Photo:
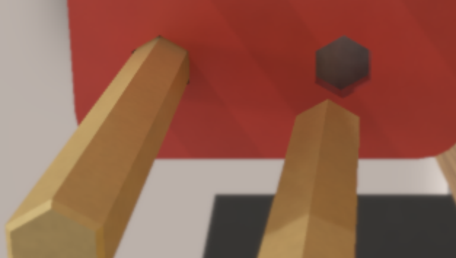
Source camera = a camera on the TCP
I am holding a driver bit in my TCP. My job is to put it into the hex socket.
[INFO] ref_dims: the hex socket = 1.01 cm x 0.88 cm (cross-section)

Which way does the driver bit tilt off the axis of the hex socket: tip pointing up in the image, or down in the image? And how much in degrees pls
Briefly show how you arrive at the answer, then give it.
Tip at [327, 132]
30 mm back along its center line: [314, 224]
If it were straight, that would be at [341, 221]
The difference has a component of 3.0 px down in the image
At about 9.35 px/mm, that's 3.0 / 9.35 = 0.3 mm
Its tail end leans asin(0.3 / 30) = 1° that way, so its tip points up in the image
Answer: up, 1°

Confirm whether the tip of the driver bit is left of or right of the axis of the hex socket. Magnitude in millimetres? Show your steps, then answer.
Tip at [327, 132], hex socket at [343, 67]
Gap along the axis ≈ 24.4 mm
Pushed straight in, it lands at [320, 86]
Its miss has a component of 22.5 px left
Scale that way ≈ 6.43 px/mm
Offset = 22.5 / 6.43 = 3.5 mm
Answer: left, 3.5 mm

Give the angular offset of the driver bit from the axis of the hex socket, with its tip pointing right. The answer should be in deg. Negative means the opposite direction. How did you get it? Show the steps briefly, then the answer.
Tip at [327, 132]
30 mm back along its center line: [314, 224]
If it were straight, that would be at [341, 221]
The difference has a component of 27.2 px left
At about 10.07 px/mm, that's 27.2 / 10.07 = 2.7 mm
Its tail end leans asin(2.7 / 30) = 5° that way, so its tip points right
Answer: 5

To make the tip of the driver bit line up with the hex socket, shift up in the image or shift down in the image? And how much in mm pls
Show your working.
Tip at [327, 132], hex socket at [343, 67]
Gap along the axis ≈ 24.4 mm
Pushed straight in, it lands at [320, 86]
Its miss has a component of 19.5 px down in the image
Scale that way ≈ 6.26 px/mm
Offset = 19.5 / 6.26 = 3.1 mm
Answer: up, 3.1 mm

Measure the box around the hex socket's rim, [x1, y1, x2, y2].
[315, 37, 371, 96]

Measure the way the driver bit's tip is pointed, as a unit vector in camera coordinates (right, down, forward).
[0.09, -0.29, 0.95]
